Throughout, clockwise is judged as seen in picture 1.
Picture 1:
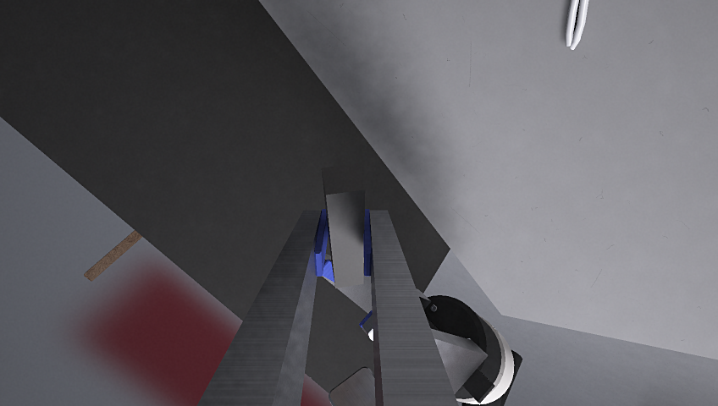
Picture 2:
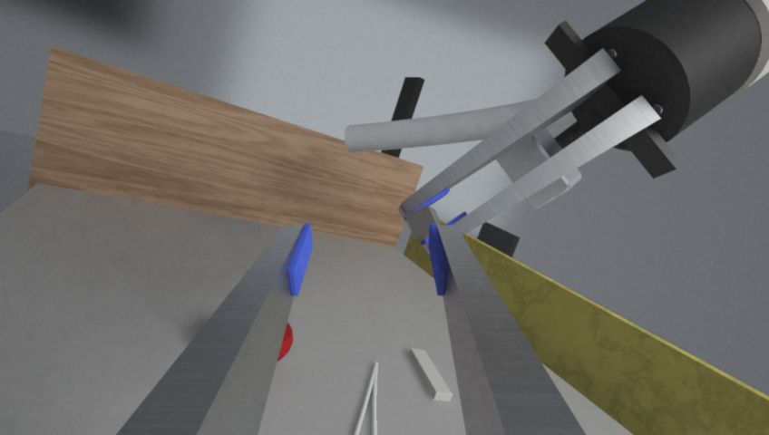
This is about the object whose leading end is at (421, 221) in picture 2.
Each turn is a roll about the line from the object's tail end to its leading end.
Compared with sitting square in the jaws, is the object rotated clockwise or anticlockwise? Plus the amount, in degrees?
10° anticlockwise
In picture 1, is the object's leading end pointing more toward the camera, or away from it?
Away
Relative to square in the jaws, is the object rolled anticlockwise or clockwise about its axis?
Anticlockwise
